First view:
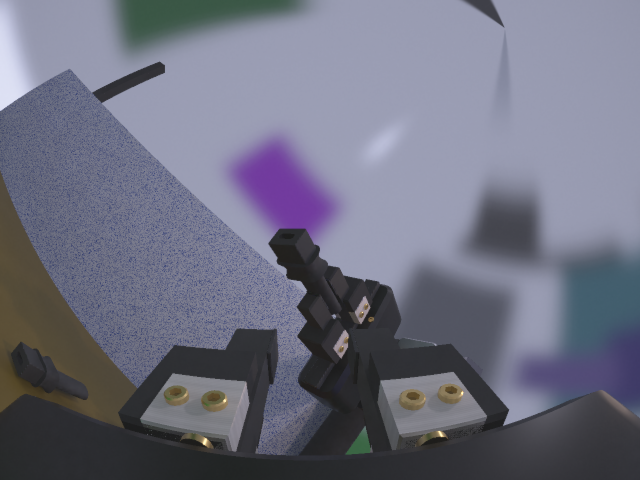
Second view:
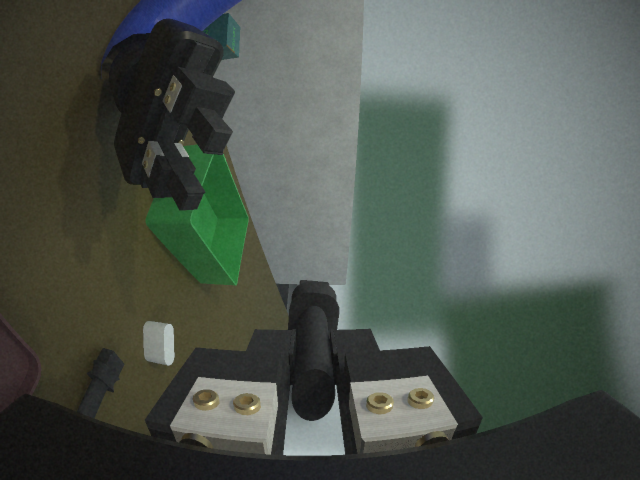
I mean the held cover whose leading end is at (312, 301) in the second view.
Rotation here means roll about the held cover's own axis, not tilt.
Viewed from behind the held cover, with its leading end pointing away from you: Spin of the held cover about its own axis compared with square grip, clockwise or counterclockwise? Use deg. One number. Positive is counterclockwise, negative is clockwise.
-6

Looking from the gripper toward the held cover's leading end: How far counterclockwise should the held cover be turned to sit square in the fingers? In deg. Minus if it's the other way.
6

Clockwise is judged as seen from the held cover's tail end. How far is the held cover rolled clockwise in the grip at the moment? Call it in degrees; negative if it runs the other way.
6

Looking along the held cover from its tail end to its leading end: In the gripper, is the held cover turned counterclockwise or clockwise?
clockwise

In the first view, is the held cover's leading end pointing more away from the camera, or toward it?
toward
